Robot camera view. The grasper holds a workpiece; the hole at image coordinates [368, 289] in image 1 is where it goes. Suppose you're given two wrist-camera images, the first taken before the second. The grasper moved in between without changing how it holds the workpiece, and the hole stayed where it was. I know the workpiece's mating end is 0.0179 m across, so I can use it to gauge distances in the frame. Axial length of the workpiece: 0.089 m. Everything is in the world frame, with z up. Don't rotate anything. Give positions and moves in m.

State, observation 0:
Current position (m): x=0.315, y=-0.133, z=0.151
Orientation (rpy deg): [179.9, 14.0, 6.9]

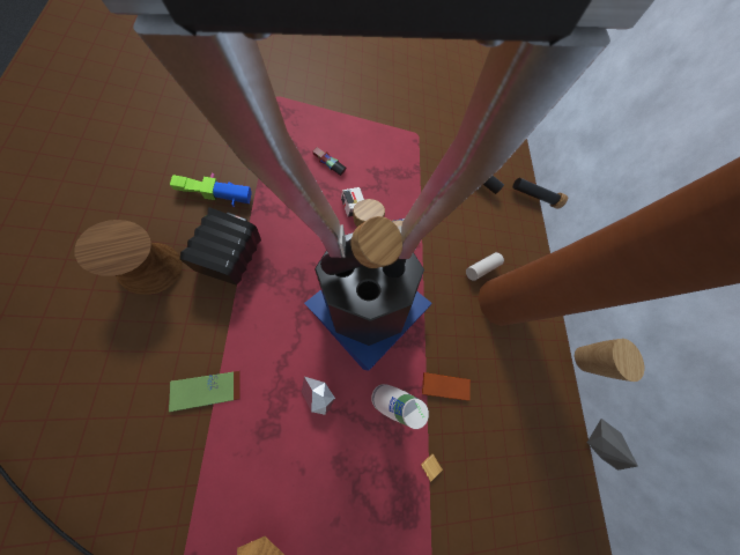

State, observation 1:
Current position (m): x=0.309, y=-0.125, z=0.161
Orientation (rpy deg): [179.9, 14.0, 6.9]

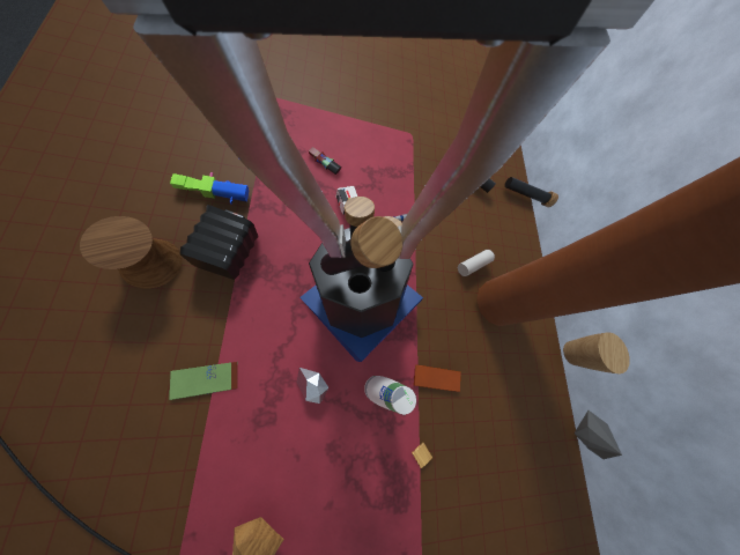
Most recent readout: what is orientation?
[179.9, 14.0, 6.9]
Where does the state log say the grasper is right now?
x=0.309, y=-0.125, z=0.161
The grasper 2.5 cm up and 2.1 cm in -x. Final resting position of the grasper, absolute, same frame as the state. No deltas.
x=0.288, y=-0.125, z=0.186
